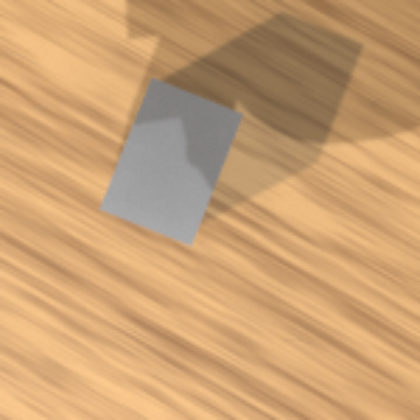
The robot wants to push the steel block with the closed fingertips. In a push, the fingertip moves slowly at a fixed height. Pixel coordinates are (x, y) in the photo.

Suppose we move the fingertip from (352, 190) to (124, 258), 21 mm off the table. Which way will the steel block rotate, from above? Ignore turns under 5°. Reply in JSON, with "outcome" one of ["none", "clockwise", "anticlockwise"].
{"outcome": "clockwise"}
